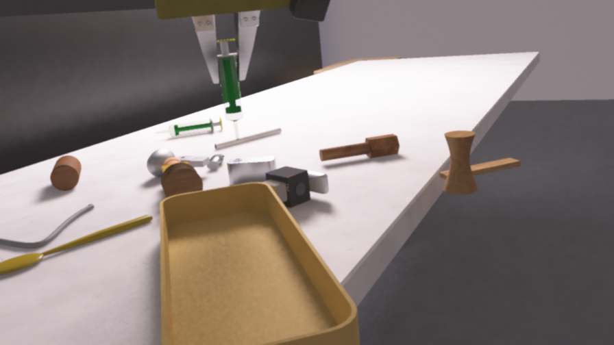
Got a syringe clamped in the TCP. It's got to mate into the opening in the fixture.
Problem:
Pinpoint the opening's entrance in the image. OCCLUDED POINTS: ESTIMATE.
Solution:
[237, 159]

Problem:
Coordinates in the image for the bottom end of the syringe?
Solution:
[237, 139]

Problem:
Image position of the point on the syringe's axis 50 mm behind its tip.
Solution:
[231, 93]

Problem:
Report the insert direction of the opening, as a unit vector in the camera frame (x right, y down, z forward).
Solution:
[0.09, 0.96, 0.28]

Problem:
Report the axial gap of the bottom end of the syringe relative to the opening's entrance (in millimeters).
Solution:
21 mm

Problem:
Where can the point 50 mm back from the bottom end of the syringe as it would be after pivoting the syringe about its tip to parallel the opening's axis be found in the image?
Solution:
[231, 93]

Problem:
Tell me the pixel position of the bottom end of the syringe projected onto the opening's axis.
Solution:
[235, 140]

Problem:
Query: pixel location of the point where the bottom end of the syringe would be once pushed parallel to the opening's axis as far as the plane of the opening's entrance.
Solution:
[240, 158]

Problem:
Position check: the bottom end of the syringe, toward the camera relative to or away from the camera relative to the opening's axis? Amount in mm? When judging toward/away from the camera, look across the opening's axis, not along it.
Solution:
Unclear from this view: somewhere between 15 mm toward and 4 mm away. A closer look or another angle would help.
